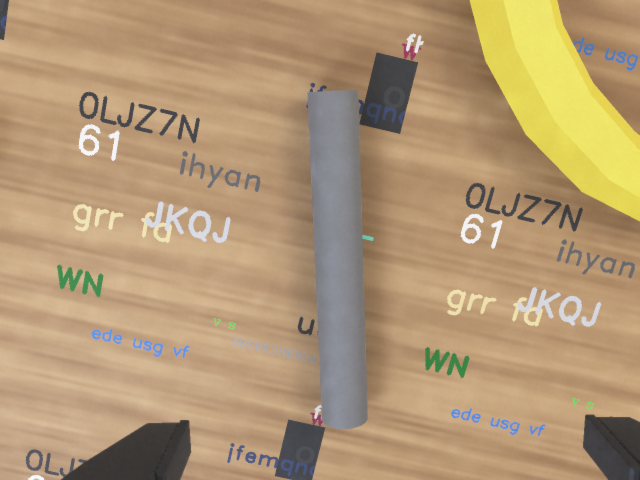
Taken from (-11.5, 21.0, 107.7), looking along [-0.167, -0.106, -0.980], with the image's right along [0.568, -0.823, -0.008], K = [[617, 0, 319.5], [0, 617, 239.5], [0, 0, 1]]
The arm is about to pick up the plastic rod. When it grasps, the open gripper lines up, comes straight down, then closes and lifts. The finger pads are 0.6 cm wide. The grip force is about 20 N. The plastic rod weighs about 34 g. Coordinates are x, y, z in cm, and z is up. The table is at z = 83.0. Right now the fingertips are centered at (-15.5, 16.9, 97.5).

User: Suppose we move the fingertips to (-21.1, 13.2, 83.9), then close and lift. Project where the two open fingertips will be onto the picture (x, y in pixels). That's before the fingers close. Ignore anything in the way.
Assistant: (262, 417) and (431, 415)

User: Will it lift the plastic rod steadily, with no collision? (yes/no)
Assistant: yes

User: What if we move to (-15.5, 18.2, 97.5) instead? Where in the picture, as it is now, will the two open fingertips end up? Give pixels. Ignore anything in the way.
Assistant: (128, 396) and (525, 391)

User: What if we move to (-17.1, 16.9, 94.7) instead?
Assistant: (178, 426) and (485, 422)

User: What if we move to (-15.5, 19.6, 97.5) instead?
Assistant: (61, 355) and (463, 349)
